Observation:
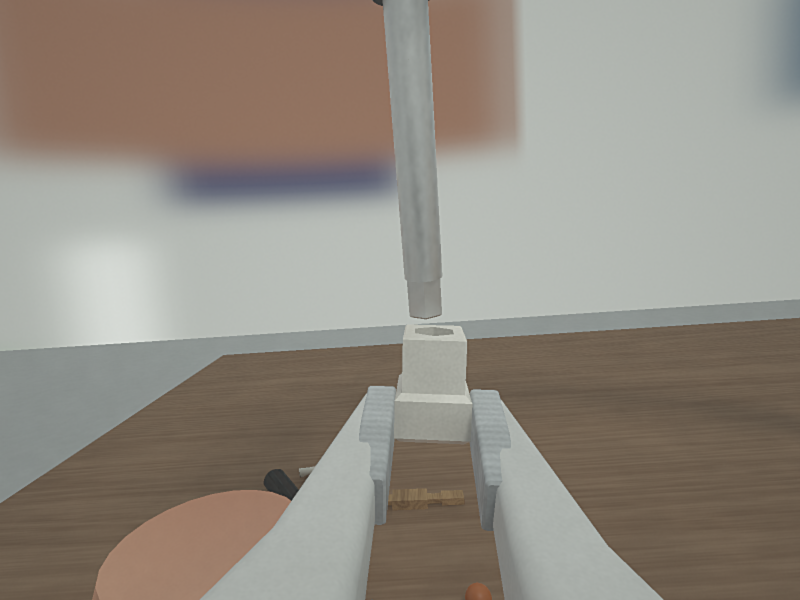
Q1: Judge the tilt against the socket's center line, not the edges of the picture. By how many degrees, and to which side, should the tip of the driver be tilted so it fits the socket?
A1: 5° to the left
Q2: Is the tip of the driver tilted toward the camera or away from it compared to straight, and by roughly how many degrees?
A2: Away from the camera, 10°
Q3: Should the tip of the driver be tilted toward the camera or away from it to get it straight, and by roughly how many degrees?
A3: Toward the camera, 10°
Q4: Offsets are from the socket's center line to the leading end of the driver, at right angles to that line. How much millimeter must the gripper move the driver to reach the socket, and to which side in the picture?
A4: 2.2 mm to the right
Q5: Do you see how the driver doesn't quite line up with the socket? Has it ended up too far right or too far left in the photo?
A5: It's ended up too far left.
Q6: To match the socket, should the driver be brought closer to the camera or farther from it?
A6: Closer
